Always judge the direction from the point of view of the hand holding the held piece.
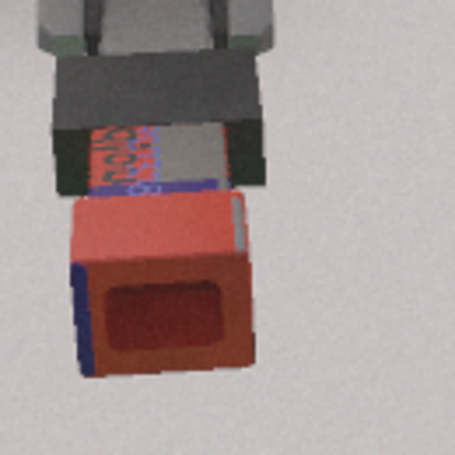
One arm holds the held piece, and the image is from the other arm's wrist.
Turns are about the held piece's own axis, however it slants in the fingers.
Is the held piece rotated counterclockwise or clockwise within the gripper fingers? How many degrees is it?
clockwise, 3°
